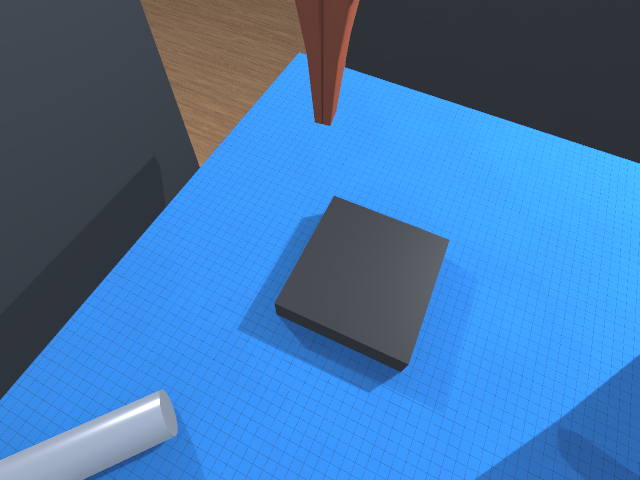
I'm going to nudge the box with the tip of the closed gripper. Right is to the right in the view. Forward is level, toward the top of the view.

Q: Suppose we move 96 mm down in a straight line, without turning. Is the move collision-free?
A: Yes
